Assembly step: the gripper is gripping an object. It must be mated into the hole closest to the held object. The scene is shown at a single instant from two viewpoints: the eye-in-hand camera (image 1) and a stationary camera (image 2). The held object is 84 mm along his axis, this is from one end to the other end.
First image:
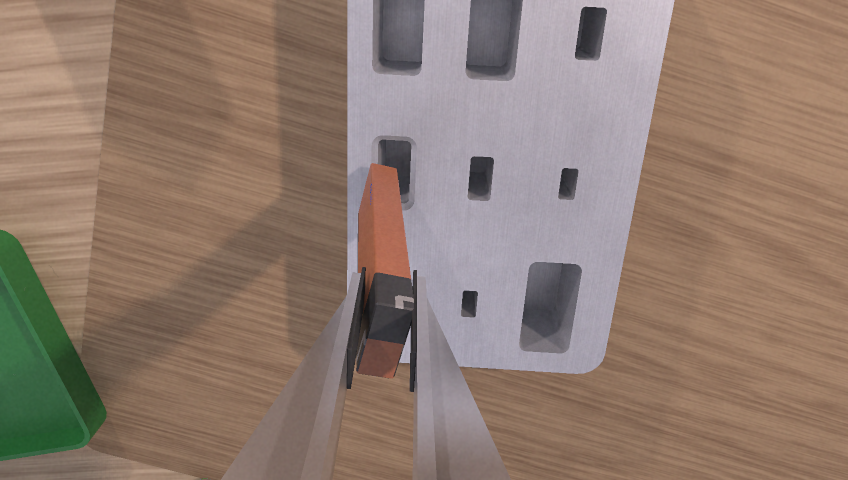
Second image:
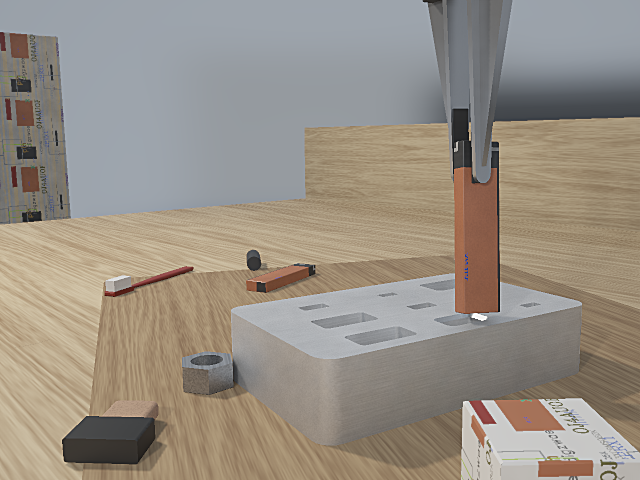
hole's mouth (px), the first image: (393, 173)
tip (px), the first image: (377, 192)
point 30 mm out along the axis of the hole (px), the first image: (385, 203)
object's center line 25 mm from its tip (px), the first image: (378, 225)
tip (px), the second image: (477, 312)
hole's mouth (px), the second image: (461, 318)
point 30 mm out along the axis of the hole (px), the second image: (462, 260)
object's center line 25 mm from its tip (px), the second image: (477, 261)
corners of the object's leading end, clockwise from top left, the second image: (454, 312), (490, 310), (500, 312), (464, 314)
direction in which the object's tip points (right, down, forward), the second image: [0.01, 1.00, 0.00]
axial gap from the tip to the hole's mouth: 3.8 mm
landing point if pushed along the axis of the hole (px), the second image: (477, 319)
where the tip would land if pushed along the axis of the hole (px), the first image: (378, 188)
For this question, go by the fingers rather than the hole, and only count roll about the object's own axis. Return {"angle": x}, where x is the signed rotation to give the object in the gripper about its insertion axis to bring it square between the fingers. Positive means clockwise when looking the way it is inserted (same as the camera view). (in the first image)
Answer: {"angle": -11.8}
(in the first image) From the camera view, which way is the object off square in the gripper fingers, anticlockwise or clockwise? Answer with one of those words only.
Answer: clockwise
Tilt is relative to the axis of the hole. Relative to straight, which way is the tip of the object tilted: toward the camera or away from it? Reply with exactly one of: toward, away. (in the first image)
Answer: toward
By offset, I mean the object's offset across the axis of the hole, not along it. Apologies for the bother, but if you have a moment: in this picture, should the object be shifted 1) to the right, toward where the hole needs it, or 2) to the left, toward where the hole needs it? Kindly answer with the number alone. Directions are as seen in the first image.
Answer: 1
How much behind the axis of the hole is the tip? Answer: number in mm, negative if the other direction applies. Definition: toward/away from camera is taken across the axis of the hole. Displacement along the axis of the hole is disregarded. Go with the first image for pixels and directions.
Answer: 6.9
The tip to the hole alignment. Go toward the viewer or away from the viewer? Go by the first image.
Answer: toward
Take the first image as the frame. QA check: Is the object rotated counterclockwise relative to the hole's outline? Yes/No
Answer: No
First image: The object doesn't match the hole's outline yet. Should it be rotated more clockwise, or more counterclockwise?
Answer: It should be rotated more counterclockwise.
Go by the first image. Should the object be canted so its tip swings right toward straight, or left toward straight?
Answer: Right
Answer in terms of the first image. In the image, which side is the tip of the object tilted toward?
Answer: Left
